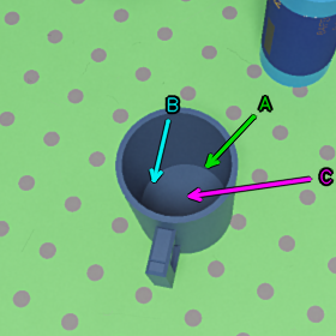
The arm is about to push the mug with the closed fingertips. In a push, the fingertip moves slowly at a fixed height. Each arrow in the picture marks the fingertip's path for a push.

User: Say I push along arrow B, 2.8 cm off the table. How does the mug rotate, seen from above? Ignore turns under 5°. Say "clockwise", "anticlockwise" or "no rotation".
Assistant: anticlockwise
